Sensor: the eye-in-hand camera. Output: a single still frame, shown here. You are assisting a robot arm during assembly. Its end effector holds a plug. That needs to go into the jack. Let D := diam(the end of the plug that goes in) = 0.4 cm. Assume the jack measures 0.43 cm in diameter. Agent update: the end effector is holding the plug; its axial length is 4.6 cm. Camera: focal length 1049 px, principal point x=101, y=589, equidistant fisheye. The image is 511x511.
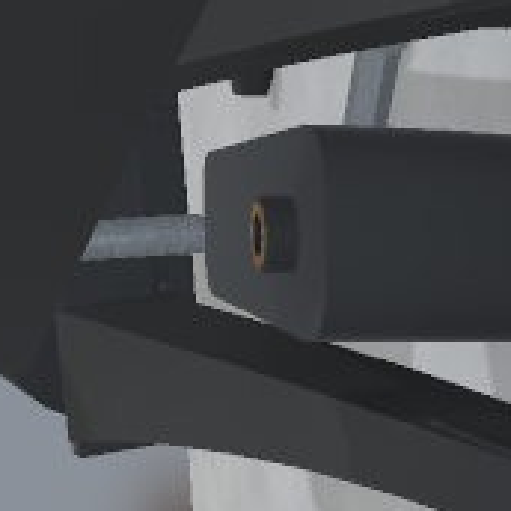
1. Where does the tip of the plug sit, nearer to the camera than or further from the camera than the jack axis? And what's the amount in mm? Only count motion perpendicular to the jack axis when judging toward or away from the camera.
3.4 mm further
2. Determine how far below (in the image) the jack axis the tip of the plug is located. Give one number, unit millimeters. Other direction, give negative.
-0.3
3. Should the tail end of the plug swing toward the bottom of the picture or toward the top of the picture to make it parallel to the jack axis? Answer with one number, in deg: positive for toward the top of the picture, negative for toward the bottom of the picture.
+2
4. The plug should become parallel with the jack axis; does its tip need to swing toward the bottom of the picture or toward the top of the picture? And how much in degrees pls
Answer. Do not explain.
2° down
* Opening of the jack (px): x=257, y=235
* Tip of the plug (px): x=206, y=232
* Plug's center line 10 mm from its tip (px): x=108, y=239
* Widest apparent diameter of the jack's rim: 42 px
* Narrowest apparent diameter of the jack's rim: 9 px
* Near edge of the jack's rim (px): x=262, y=235
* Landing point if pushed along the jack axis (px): x=250, y=232
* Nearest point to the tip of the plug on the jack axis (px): x=212, y=235
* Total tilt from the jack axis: 3°
